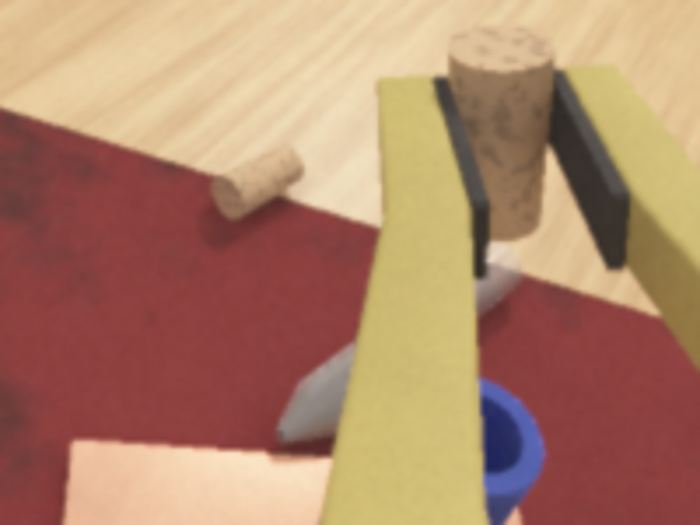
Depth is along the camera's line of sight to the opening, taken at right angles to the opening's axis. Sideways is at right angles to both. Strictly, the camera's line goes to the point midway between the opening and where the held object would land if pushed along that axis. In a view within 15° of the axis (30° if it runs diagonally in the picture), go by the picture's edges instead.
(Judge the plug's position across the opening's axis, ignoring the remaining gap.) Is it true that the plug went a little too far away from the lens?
Yes

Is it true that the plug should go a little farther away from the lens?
No

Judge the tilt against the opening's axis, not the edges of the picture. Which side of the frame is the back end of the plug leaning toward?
Left

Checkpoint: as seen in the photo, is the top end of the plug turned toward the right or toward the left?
left

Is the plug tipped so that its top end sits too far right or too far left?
left

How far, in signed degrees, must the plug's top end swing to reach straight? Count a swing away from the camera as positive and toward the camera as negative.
-3°

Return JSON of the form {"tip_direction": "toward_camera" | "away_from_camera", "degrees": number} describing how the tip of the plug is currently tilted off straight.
{"tip_direction": "toward_camera", "degrees": 3}

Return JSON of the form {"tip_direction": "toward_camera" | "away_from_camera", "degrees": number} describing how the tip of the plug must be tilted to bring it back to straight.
{"tip_direction": "away_from_camera", "degrees": 3}

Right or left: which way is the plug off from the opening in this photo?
It's off to the left.

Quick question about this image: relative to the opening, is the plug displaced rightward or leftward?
It's displaced leftward.
